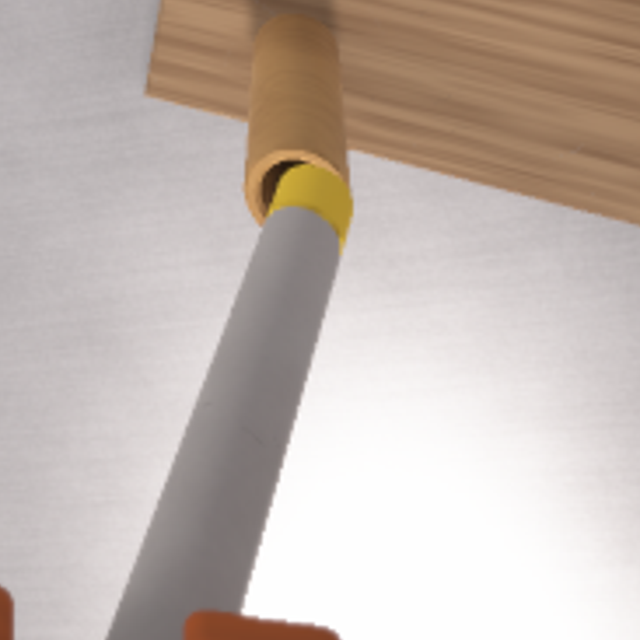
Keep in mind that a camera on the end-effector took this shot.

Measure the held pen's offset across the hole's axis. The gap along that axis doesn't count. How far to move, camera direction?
6.0 mm away from the camera.
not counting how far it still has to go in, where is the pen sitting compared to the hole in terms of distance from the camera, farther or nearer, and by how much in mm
nearer, 6.0 mm
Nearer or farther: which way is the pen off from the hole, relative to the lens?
Nearer
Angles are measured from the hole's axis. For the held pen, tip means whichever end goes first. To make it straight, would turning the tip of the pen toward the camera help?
No
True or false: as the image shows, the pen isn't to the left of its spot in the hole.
True
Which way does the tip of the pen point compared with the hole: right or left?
Right
